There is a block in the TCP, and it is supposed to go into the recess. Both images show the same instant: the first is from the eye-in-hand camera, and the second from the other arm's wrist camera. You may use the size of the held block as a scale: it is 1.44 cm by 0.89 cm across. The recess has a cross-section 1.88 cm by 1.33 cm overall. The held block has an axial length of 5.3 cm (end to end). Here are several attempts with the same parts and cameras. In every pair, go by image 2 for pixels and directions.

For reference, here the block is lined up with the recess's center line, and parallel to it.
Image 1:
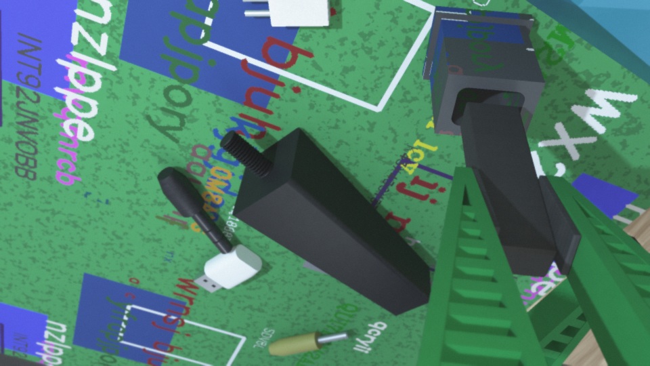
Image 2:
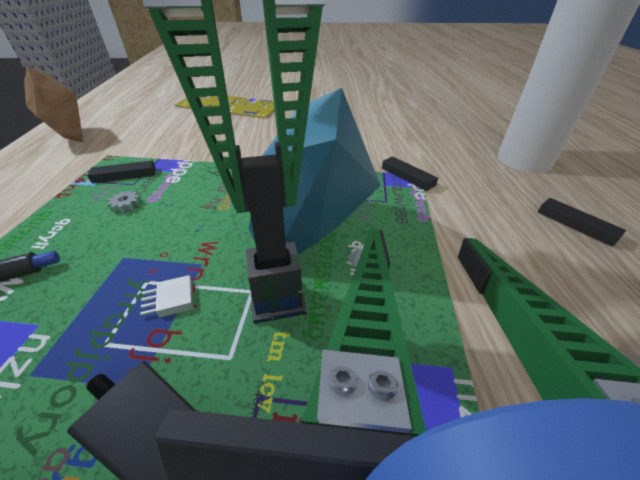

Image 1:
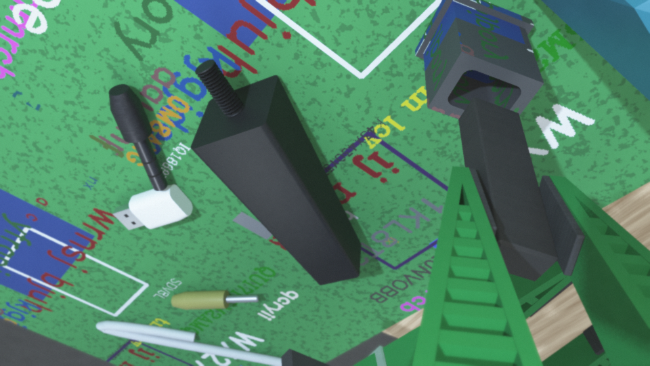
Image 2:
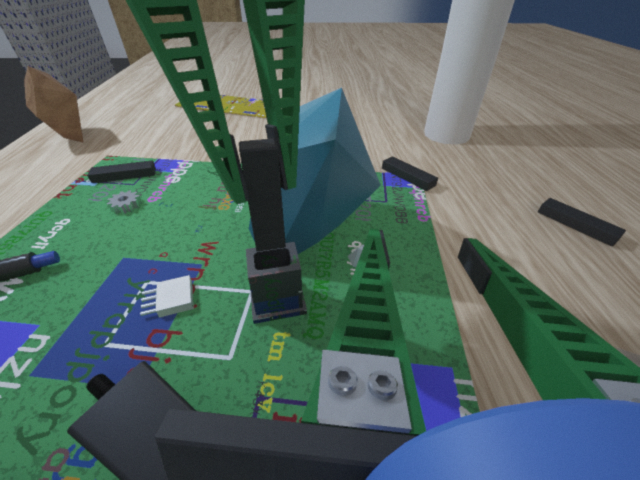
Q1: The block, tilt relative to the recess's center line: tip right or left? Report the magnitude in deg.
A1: left, 0.1°
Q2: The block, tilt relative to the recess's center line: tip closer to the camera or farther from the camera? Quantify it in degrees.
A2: 0.0°
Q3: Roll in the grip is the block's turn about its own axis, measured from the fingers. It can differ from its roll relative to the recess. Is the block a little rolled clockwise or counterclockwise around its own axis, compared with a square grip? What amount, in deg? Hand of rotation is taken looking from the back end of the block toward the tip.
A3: clockwise, 16.7°
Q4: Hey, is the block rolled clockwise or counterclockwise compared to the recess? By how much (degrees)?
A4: 0.0°
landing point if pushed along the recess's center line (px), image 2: x=272, y=258

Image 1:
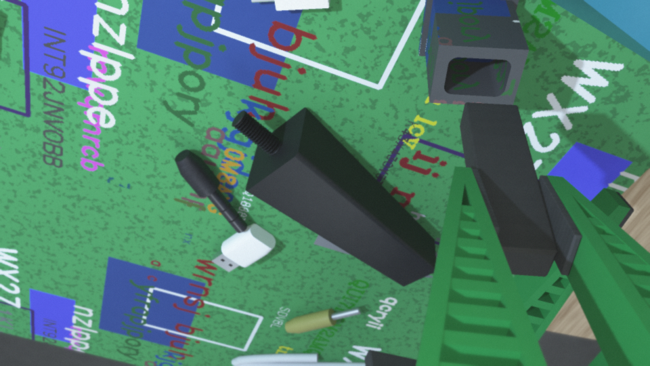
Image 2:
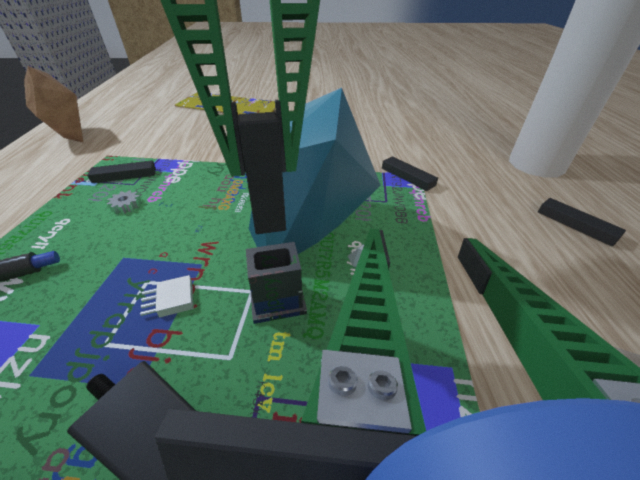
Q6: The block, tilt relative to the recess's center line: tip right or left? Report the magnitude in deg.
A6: left, 0.4°
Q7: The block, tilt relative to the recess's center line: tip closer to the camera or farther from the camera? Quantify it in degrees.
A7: farther, 0.3°
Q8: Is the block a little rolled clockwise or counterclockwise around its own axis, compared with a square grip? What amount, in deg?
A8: counterclockwise, 2.3°
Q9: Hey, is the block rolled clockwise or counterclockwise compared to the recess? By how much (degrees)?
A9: 0.0°
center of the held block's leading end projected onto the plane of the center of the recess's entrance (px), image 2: x=273, y=257

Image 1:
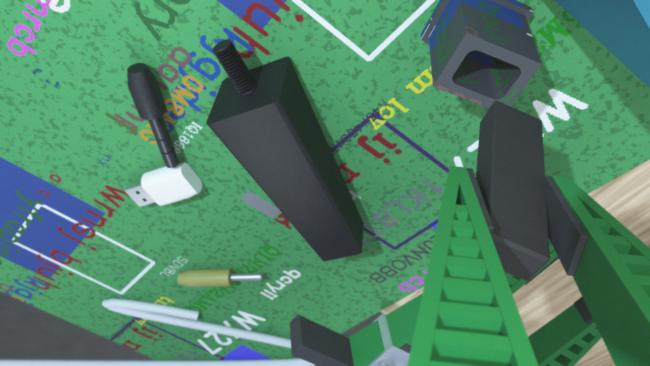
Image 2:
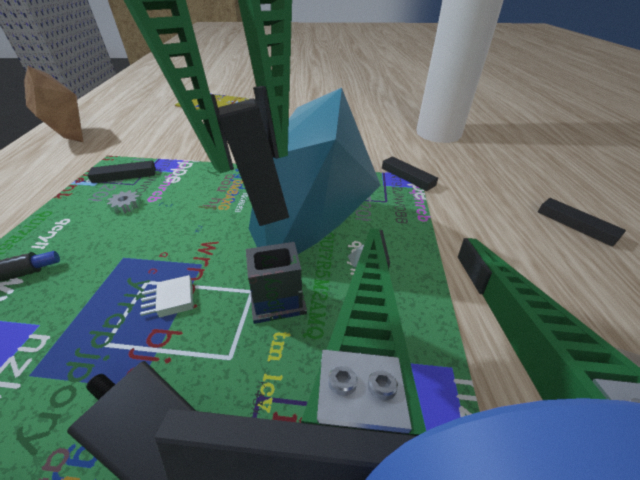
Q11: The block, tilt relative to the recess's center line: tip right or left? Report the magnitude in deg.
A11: right, 9.1°
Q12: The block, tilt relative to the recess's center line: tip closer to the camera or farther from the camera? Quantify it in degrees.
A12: farther, 2.0°
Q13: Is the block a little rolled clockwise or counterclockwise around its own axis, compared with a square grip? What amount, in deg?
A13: clockwise, 15.2°
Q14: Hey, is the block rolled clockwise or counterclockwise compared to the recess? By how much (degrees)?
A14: counterclockwise, 2.8°
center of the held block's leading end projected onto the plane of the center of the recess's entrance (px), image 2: x=277, y=254

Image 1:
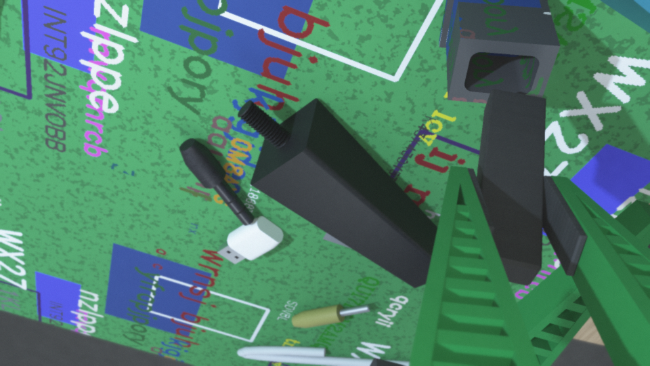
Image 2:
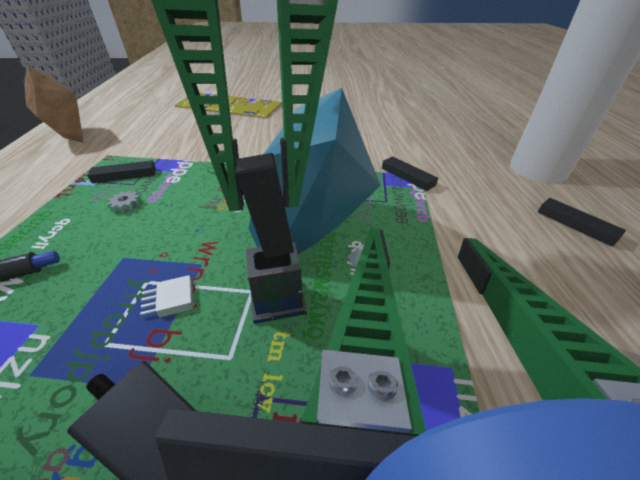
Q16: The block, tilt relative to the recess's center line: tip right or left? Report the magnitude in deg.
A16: right, 6.0°
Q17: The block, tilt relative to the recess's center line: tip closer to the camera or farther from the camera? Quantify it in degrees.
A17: farther, 8.4°
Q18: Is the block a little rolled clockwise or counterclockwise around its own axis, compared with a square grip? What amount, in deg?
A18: counterclockwise, 1.2°
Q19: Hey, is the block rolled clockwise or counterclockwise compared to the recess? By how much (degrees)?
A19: clockwise, 1.8°
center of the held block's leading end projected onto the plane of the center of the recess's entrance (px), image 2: x=280, y=261

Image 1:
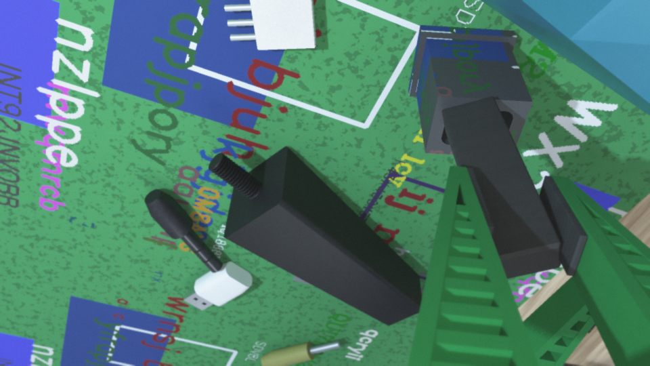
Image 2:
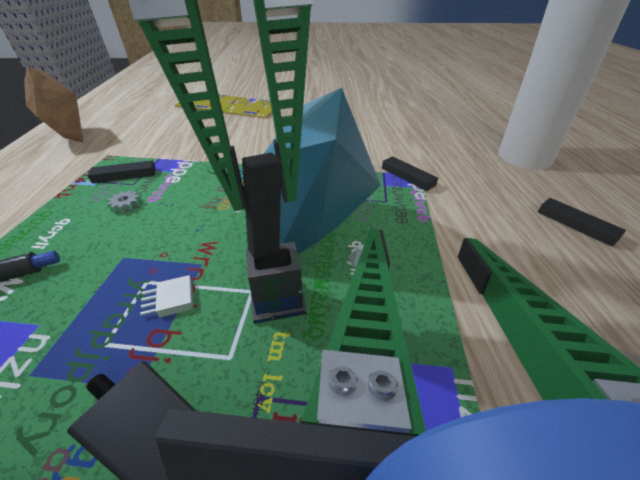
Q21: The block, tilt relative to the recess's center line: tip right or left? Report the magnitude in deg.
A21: left, 5.2°
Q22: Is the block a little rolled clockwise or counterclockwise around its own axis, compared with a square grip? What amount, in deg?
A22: counterclockwise, 19.2°
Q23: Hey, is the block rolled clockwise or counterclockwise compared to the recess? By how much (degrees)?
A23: counterclockwise, 19.3°
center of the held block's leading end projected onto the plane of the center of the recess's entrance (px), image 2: x=263, y=252
